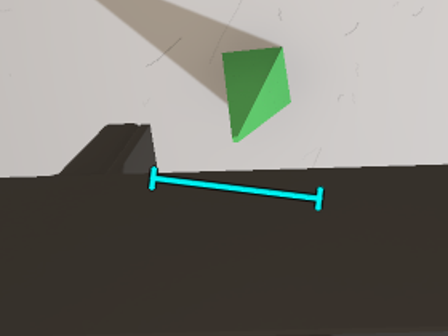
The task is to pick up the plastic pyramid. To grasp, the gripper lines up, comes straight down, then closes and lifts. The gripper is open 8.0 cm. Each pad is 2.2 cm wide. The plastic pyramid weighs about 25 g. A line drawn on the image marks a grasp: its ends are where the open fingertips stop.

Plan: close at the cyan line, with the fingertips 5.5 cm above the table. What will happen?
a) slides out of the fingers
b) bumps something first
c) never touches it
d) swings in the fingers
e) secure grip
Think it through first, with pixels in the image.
Open fingertips: (153, 178) and (319, 198)
Way in: clear.
Between the pads: nothing. They close 1.8 cm to the side of it.
Answer: c
